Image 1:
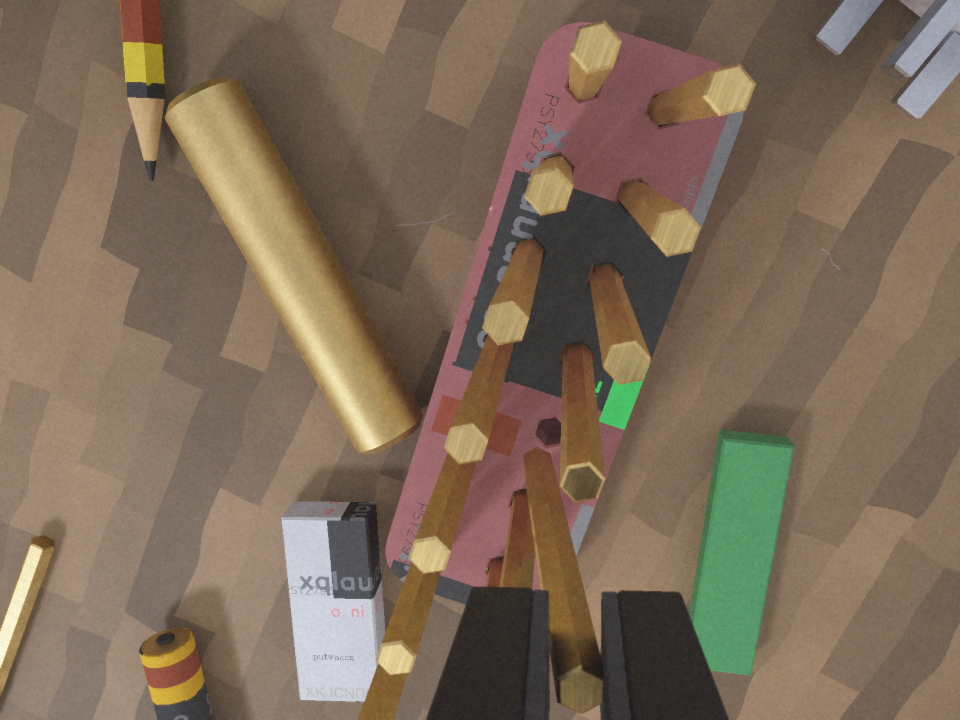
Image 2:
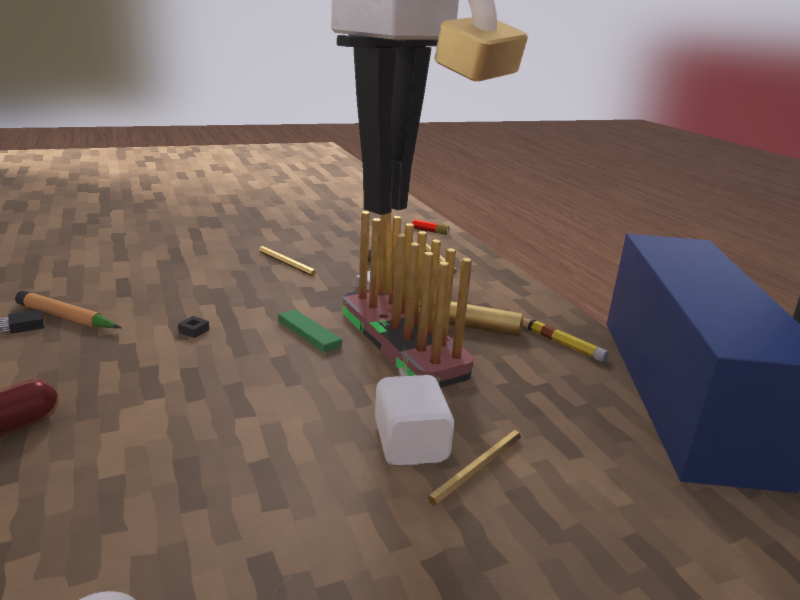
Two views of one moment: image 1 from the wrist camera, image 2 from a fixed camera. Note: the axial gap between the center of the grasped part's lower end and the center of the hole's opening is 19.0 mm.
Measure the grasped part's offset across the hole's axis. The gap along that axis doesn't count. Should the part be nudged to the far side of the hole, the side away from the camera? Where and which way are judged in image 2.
No
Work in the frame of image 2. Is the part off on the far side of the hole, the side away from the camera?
Yes
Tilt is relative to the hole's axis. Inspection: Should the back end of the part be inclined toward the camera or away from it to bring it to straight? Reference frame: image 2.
The back end should be inclined 5° away from the camera.
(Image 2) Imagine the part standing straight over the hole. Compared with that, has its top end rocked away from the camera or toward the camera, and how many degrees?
Toward the camera, 5 degrees.
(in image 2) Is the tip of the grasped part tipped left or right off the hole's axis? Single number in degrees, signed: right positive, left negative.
3
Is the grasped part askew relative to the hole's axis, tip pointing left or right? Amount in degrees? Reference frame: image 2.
3 degrees right
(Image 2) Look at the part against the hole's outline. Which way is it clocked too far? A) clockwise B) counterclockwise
B
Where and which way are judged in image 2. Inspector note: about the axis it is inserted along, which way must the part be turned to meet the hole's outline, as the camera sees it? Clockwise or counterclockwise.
clockwise
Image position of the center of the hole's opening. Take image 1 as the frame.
(550, 432)
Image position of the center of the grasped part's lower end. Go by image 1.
(536, 460)
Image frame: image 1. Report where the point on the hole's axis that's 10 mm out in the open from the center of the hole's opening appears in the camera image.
(549, 447)
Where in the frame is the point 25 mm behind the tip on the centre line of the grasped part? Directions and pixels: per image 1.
(545, 506)
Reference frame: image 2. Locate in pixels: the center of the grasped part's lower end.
(387, 293)
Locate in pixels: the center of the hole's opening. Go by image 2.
(383, 315)
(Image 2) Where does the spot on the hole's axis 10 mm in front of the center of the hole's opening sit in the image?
(384, 304)
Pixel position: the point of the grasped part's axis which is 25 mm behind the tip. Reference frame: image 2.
(387, 264)
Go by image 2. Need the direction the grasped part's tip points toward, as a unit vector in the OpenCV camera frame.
[-0.01, 0.86, 0.50]
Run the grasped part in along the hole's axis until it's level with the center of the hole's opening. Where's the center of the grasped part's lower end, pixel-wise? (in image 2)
(386, 315)
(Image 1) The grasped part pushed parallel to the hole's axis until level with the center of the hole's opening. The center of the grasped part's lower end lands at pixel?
(539, 431)
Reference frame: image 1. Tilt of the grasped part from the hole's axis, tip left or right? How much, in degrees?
6 degrees left
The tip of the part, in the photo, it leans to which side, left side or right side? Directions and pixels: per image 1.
left
